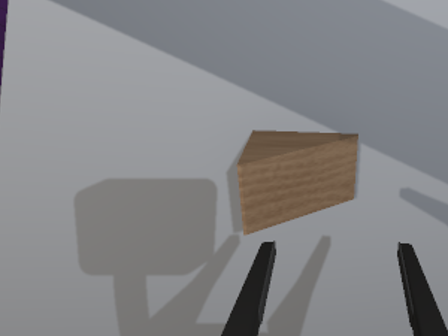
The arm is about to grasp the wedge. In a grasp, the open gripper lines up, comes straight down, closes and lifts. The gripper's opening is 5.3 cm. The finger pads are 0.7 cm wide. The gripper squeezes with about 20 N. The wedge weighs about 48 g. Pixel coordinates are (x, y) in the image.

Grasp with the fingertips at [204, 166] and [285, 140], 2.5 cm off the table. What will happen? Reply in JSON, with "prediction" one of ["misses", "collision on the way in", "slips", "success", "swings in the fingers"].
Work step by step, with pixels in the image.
Way in: clear.
The fingers overlap it by 1.7 cm from their tips.
They meet a corner or a slope.
That's too steep for friction to hold.
Answer: {"prediction": "slips"}
